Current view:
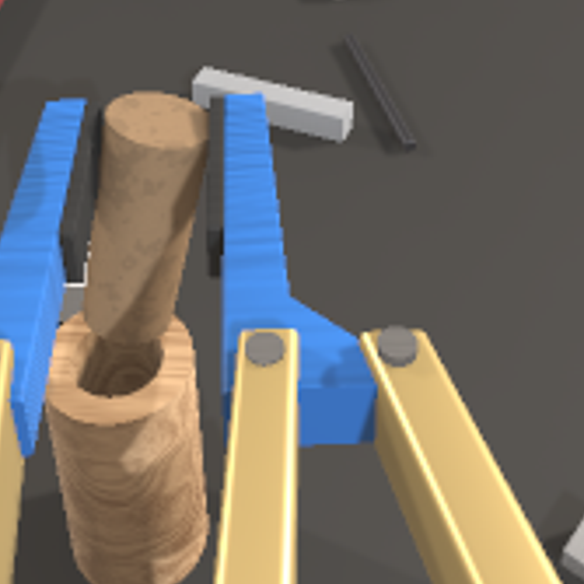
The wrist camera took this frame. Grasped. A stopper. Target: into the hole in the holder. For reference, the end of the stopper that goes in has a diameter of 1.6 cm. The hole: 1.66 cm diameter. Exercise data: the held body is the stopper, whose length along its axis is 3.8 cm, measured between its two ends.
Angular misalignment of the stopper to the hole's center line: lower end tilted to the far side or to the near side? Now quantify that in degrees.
5 degrees to the near side

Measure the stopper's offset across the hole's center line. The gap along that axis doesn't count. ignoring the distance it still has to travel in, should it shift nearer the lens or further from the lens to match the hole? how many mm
further from the lens, 2.3 mm

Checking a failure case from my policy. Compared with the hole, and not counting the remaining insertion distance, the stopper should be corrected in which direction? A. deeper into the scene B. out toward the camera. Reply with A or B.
A

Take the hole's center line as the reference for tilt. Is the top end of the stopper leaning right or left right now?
Right

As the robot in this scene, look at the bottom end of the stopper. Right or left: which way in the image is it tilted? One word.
left
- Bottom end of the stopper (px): (127, 312)
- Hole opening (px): (116, 358)
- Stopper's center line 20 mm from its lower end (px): (144, 213)
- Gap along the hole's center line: 13.1 mm
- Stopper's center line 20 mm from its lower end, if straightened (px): (115, 222)
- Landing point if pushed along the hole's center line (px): (134, 365)
